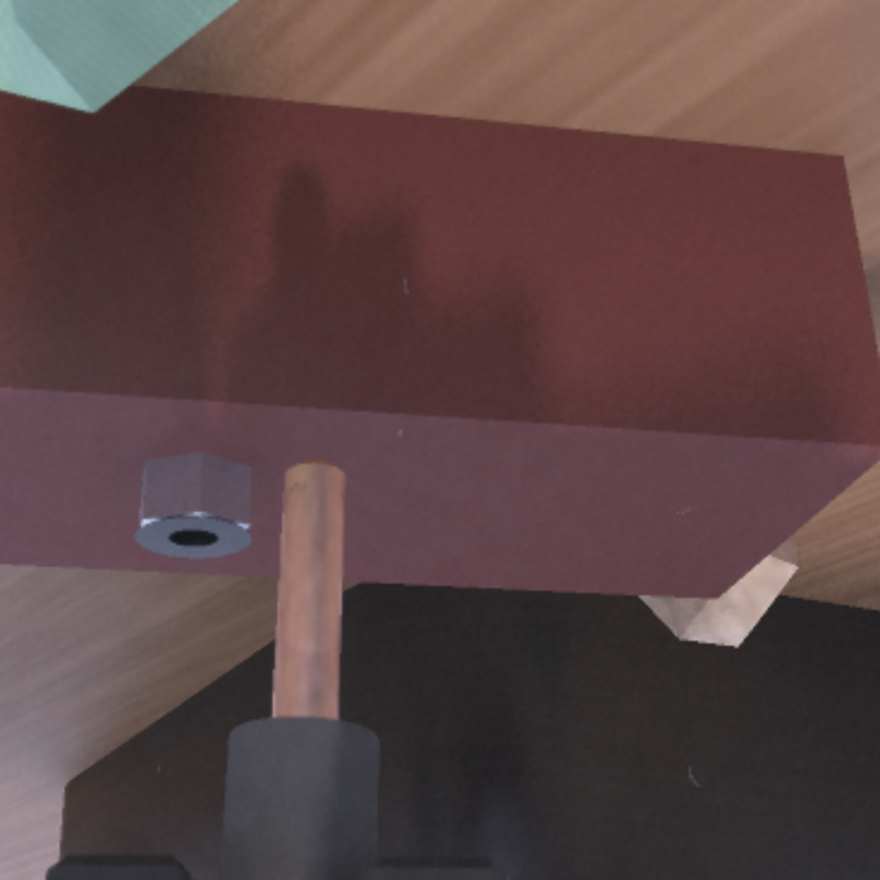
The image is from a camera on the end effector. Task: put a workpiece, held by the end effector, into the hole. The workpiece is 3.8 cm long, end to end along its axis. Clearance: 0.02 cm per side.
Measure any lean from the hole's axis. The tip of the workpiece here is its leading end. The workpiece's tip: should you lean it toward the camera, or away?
toward

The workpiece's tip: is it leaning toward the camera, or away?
away

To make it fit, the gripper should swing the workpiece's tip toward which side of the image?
Left

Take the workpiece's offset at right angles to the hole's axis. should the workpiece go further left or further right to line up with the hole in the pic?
further left

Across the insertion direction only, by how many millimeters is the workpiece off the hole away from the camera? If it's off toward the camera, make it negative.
-35 mm
